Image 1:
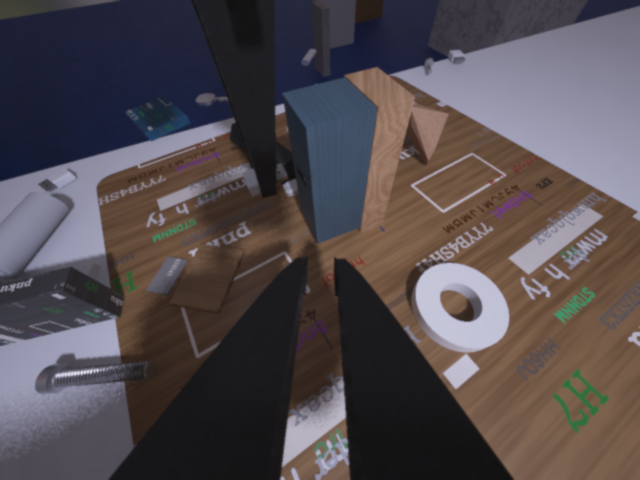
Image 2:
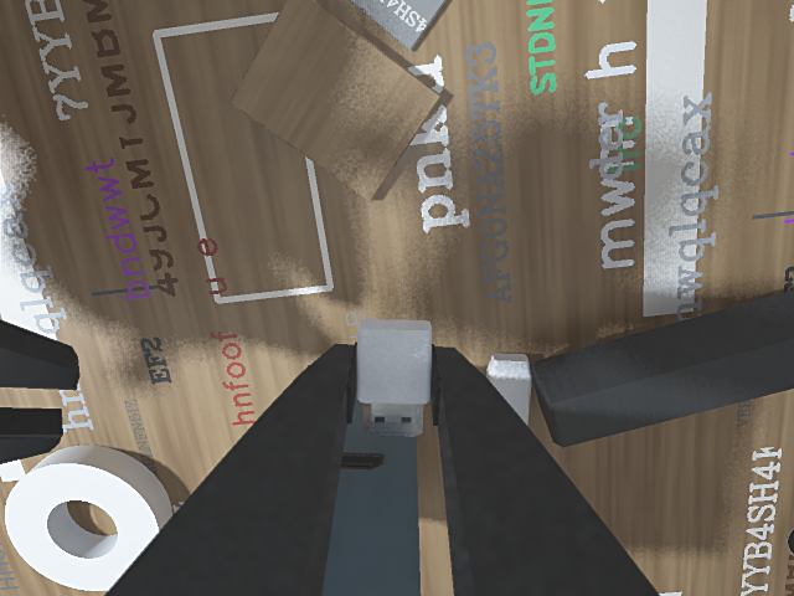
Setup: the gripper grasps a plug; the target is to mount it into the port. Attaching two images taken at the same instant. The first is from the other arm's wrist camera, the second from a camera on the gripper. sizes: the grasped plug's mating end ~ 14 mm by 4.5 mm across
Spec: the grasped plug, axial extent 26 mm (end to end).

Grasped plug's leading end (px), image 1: (284, 169)
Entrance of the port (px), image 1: (301, 175)
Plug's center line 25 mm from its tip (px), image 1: (249, 184)
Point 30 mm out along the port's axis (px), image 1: (256, 190)
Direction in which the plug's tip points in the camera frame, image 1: [0.91, -0.40, 0.12]
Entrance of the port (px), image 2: (349, 460)
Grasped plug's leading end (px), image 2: (392, 432)
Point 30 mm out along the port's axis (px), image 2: (349, 344)
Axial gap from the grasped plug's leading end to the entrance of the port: 8 mm
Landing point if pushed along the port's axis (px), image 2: (391, 462)
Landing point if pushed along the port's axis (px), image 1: (296, 166)
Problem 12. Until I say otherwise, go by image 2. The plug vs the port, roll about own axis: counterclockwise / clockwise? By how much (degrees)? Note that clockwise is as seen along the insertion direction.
Counterclockwise, 1°
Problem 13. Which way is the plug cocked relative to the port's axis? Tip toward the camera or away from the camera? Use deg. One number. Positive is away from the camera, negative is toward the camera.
-5
